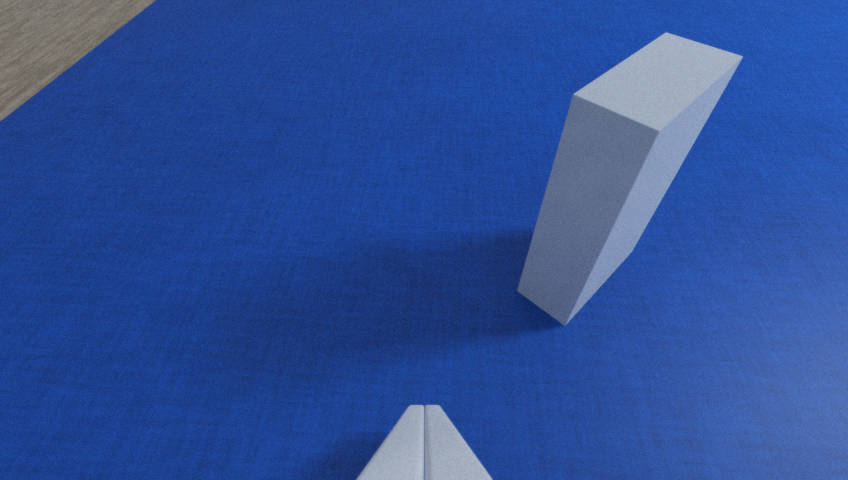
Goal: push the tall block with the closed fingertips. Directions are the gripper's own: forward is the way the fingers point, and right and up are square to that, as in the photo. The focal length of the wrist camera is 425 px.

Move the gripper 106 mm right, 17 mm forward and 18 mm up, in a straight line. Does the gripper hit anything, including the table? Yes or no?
No

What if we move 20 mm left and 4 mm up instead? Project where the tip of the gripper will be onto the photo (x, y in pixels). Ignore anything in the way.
[358, 397]

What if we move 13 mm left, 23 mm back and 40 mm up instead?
[373, 293]
